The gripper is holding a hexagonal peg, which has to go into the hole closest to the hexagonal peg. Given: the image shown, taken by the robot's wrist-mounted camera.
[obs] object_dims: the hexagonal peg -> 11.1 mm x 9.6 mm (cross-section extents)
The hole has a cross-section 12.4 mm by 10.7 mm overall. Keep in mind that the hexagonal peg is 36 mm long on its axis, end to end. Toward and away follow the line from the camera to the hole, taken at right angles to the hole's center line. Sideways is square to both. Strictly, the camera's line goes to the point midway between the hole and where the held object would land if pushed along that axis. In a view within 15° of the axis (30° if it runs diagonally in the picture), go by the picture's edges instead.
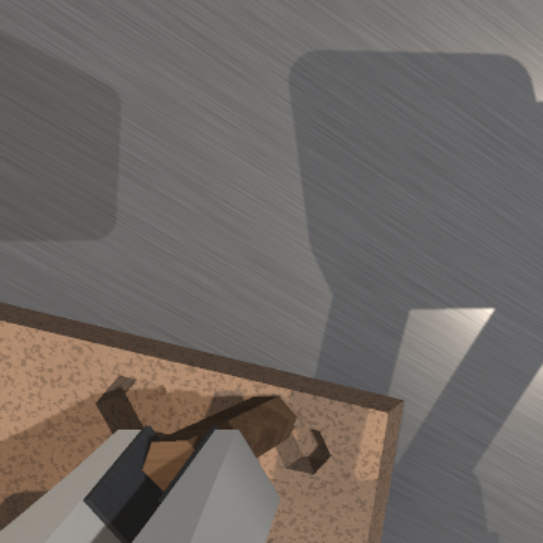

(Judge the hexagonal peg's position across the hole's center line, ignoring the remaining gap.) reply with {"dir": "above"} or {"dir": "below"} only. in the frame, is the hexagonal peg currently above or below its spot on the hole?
{"dir": "above"}
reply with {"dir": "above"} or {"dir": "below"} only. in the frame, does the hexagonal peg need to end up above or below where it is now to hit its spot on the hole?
{"dir": "below"}
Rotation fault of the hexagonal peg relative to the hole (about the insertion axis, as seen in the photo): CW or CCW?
CCW
